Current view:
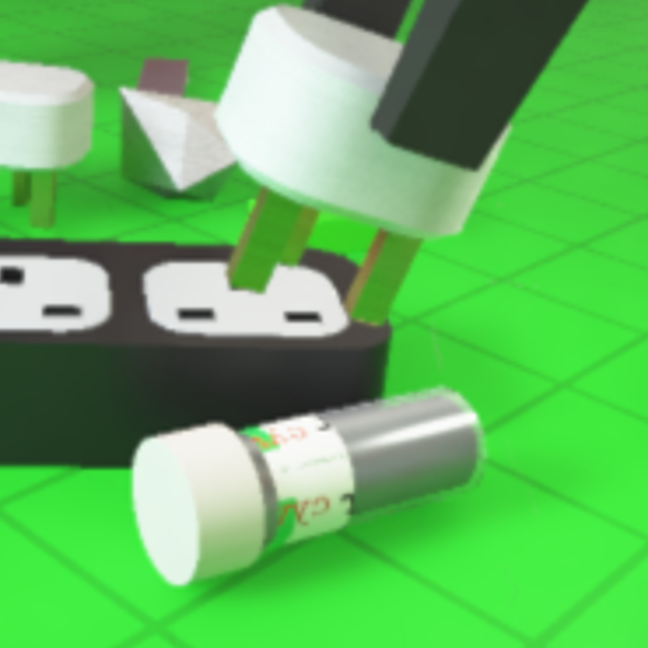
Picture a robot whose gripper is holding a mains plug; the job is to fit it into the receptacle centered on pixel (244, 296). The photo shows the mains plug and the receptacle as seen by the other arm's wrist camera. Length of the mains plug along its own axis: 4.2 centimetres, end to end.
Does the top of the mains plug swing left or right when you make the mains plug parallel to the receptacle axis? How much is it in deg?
left, 17°
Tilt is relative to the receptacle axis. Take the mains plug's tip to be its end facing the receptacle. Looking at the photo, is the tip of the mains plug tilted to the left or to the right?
To the left.
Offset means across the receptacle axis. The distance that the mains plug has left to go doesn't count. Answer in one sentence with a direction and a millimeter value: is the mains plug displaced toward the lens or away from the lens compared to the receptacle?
It is displaced 42.8 mm toward the lens.
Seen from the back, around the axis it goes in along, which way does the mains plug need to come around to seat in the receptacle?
Clockwise
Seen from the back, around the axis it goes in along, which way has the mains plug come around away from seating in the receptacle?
Counterclockwise
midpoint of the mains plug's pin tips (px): (289, 276)
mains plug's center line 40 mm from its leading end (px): (383, 65)
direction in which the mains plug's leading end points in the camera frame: [-0.37, 0.88, 0.30]
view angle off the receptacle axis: 66°
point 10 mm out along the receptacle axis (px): (248, 252)
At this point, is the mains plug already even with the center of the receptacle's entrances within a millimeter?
no
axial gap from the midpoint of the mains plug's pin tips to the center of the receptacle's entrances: 2.35 cm
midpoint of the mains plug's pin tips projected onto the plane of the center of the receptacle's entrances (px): (277, 397)
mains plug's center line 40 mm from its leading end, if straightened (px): (312, 49)
